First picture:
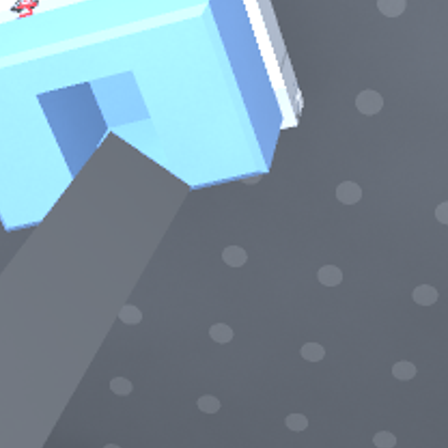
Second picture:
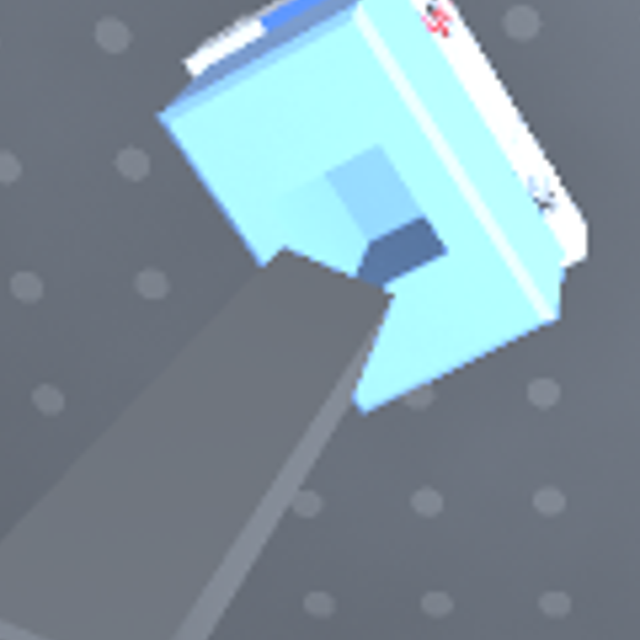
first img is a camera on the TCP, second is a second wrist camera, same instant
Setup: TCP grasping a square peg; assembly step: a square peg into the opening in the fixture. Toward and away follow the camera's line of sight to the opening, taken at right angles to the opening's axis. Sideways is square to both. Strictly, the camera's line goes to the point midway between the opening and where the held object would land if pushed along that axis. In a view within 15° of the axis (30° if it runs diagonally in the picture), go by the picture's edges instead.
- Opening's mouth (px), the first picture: (102, 128)
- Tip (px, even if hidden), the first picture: (130, 187)
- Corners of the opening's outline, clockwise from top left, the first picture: (35, 94), (131, 70), (168, 162), (75, 184)
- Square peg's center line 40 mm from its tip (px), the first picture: (33, 332)
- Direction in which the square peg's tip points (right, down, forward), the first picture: [0.20, -0.48, 0.85]
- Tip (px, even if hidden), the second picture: (320, 319)
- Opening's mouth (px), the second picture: (358, 228)
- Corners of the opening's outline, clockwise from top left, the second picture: (267, 203), (379, 143), (449, 252), (339, 308)
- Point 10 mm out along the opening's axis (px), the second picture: (344, 257)
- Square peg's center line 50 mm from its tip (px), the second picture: (186, 498)
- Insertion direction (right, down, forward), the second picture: [0.05, -0.35, 0.93]
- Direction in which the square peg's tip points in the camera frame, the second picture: [0.11, -0.26, 0.96]
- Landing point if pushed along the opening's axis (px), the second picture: (338, 282)
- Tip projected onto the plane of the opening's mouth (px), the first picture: (145, 156)
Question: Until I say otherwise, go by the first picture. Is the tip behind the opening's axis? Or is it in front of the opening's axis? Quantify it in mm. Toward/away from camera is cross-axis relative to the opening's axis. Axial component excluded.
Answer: Behind, 1 mm
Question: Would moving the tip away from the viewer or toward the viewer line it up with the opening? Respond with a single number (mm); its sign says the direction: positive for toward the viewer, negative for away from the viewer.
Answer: 1
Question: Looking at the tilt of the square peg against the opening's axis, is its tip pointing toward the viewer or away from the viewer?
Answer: Toward
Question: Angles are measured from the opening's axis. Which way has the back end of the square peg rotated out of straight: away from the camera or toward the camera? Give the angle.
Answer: Away from the camera, 5°
